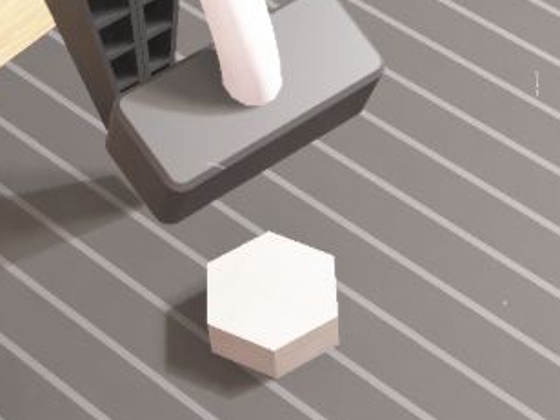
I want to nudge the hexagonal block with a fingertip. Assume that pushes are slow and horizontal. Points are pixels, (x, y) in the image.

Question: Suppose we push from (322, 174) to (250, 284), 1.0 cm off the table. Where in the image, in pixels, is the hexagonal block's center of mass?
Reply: (272, 303)

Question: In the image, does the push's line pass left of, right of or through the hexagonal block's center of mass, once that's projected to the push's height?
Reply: Left of it

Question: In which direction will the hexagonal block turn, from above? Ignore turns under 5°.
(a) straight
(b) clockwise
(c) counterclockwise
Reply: c
